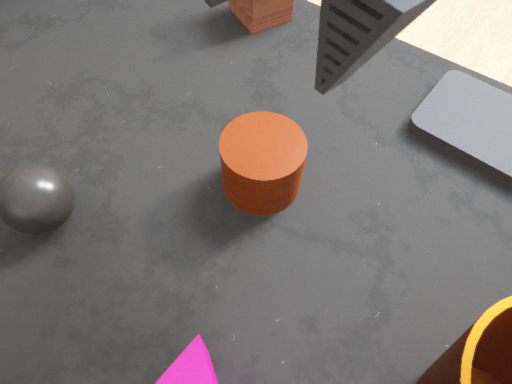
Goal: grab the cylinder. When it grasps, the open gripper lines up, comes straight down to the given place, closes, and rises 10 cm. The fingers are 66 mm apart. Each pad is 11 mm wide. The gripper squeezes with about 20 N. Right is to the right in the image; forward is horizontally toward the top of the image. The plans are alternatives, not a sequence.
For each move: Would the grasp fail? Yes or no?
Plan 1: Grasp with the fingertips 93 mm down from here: No
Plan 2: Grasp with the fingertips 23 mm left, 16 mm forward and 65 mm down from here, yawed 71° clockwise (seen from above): Yes
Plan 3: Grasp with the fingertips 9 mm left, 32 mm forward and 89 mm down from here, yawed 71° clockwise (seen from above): Yes
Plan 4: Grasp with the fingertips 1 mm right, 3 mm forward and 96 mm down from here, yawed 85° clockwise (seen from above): No
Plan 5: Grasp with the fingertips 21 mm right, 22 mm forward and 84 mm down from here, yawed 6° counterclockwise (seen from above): Yes
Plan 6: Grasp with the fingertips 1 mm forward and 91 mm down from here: No
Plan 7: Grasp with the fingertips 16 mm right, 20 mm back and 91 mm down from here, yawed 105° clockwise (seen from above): Yes
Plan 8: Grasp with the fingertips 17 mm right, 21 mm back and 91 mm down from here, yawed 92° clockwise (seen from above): Yes
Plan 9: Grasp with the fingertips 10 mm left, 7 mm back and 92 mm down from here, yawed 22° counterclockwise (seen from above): No
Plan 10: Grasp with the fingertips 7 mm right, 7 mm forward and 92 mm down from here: No
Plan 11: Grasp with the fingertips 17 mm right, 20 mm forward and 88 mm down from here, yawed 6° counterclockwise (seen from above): Yes
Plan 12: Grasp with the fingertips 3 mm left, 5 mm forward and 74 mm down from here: No
